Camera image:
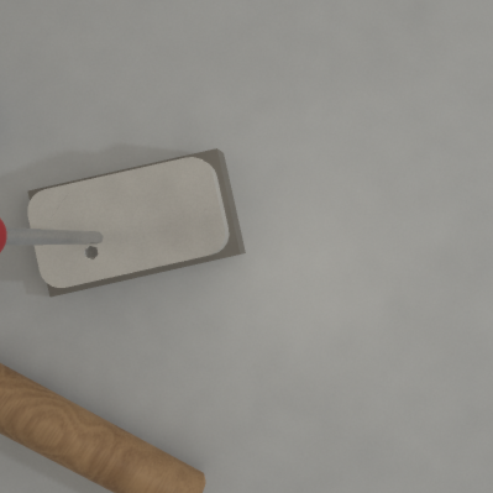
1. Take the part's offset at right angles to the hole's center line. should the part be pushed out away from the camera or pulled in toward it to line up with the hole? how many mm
pushed out away from the camera, 5.8 mm
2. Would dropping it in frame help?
Yes
